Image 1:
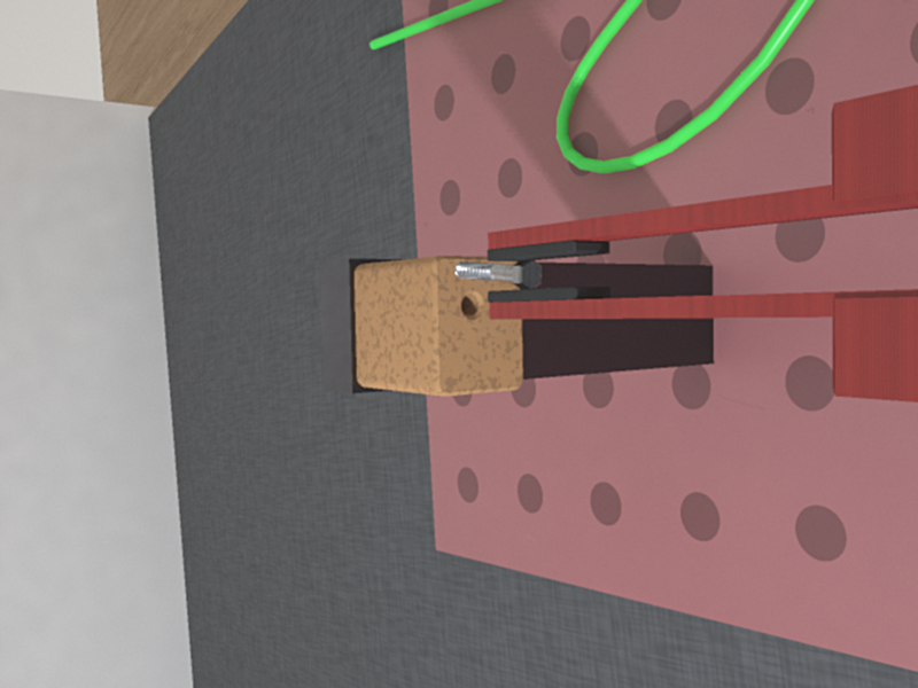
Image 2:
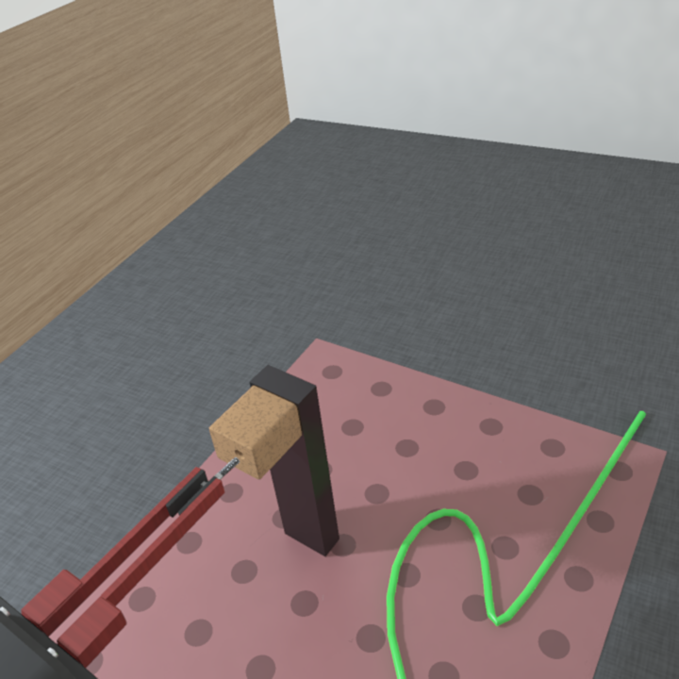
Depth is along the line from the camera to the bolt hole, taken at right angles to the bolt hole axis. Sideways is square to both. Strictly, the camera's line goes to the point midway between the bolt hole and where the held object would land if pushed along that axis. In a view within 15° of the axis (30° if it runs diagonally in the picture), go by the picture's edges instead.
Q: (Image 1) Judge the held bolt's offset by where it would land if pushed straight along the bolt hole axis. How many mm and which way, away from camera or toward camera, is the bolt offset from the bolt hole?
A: 9.1 mm toward the camera.

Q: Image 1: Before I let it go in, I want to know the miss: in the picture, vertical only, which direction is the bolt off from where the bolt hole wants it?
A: Up

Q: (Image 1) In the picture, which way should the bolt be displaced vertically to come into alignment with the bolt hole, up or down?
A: Down

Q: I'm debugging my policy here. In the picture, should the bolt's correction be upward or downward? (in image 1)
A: Downward

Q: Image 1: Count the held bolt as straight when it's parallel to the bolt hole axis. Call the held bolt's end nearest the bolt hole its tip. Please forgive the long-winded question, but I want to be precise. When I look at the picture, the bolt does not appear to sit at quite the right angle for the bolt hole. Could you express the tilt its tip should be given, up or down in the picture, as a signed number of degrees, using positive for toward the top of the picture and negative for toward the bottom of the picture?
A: -6°

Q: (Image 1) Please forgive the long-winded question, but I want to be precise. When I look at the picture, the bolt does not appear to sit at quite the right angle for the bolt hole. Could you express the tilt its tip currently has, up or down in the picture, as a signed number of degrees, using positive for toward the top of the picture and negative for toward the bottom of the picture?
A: +6°
